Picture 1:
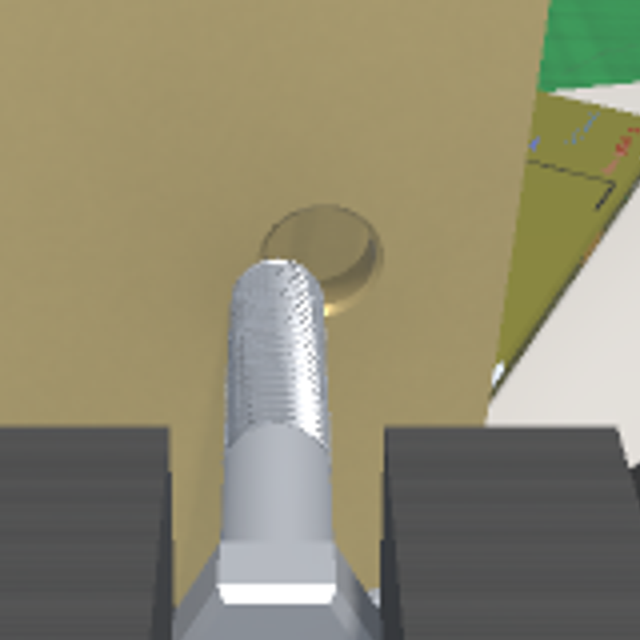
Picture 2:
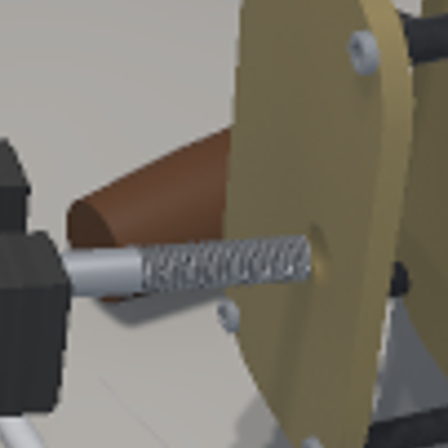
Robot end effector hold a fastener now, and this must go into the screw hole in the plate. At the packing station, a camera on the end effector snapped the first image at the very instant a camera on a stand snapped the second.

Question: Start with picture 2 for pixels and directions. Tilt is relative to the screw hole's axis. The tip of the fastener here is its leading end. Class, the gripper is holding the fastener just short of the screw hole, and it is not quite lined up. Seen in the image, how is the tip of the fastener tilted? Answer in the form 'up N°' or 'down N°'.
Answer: down 8°
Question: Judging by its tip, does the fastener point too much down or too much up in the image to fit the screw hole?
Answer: down
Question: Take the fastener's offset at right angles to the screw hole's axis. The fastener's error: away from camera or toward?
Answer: Away from the camera.
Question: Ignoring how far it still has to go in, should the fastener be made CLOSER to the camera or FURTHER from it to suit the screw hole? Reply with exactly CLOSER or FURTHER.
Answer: CLOSER
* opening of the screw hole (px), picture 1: (320, 261)
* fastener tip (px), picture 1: (276, 299)
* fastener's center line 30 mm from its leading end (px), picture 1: (276, 549)
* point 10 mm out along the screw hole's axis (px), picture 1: (336, 347)
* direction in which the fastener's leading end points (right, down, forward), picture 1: [0.00, -0.52, 0.86]
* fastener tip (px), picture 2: (303, 258)
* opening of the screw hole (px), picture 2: (317, 254)
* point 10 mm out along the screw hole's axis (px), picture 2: (242, 270)
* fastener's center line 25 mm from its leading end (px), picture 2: (111, 271)
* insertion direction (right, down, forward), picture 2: [0.96, -0.21, 0.19]
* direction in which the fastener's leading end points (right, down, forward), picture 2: [0.98, -0.08, 0.20]
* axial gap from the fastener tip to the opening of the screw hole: 0.5 mm
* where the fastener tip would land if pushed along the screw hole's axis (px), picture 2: (306, 257)
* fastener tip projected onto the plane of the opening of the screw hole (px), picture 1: (276, 295)
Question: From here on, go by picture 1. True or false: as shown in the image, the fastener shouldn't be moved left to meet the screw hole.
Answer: True
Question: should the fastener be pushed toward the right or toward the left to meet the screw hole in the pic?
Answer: toward the right
